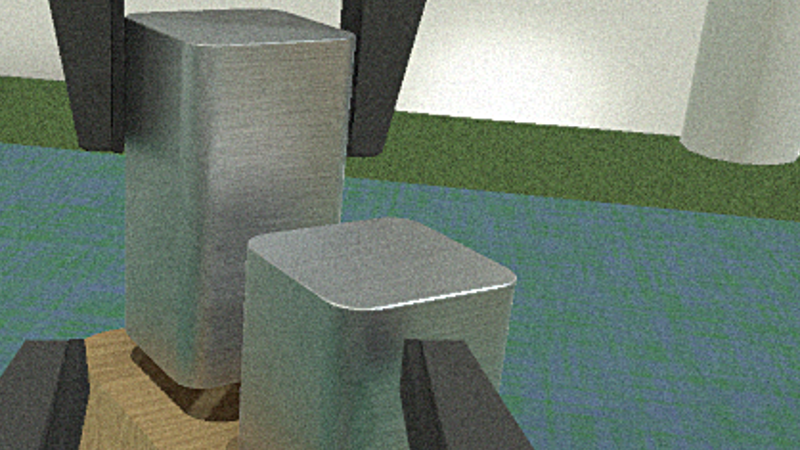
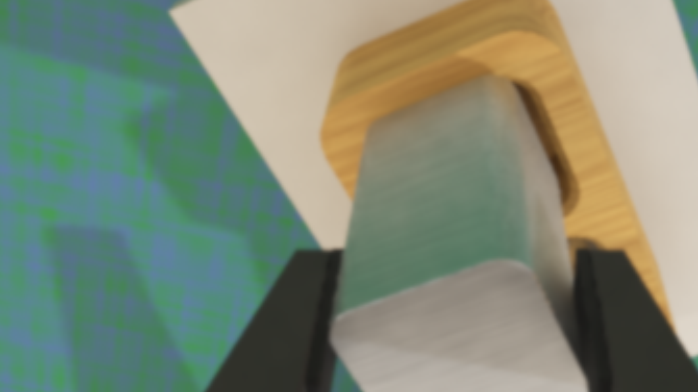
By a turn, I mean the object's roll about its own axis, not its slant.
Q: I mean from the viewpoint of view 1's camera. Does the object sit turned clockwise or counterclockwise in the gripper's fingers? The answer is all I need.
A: counterclockwise
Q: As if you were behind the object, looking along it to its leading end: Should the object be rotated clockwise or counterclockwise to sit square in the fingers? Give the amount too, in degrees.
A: clockwise, 24°
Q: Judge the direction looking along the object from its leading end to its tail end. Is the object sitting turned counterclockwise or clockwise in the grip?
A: clockwise
